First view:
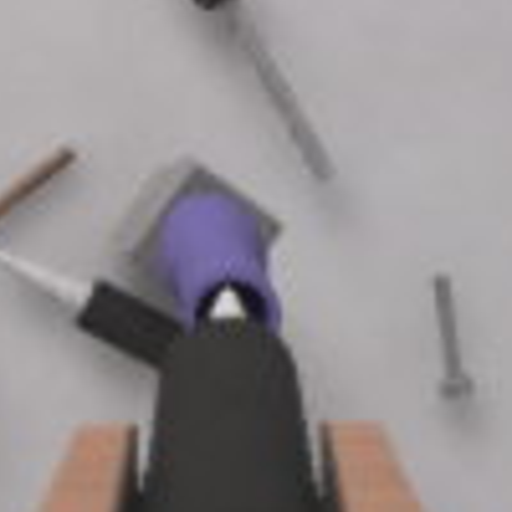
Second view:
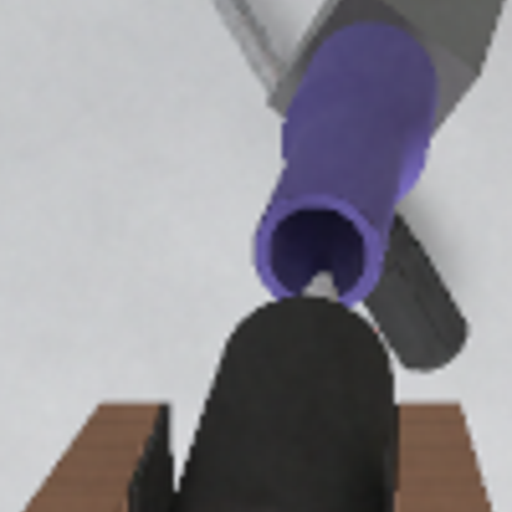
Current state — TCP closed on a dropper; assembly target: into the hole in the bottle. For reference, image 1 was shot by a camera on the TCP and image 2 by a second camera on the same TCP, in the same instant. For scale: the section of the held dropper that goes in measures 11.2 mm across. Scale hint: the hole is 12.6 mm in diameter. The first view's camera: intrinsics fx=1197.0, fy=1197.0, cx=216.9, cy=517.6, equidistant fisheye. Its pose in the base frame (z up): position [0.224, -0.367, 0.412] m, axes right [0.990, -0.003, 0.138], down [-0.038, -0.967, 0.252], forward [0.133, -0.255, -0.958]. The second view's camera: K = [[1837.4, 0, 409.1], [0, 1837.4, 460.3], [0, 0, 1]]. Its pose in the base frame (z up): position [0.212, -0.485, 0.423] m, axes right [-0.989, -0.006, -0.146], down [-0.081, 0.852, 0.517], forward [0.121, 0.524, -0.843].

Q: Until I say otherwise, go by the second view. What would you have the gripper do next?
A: Swing the dropper's tail end 5.7° away from the camera, pivoting on its leading end. Shift the dropper 1.8 mm left and 3.1 mm towards the camera. Then guide it straight in.
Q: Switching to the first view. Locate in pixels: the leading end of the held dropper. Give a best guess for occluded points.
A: (227, 296)
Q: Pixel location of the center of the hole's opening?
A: (232, 316)
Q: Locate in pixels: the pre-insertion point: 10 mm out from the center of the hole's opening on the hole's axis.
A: (236, 329)
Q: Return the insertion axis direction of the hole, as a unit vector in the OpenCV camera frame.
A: [-0.05, -0.37, 0.93]
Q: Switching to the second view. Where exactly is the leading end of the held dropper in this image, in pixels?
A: (323, 281)
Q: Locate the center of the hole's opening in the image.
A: (317, 254)
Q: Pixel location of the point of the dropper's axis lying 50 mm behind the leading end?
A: (301, 404)
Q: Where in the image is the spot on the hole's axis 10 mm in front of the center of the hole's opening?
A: (308, 280)
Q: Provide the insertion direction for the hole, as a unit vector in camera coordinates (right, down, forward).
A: [0.06, -0.42, 0.91]
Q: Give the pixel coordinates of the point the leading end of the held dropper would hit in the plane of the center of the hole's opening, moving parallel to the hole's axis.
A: (323, 280)
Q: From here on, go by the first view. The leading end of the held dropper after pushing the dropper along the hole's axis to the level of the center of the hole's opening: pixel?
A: (227, 295)
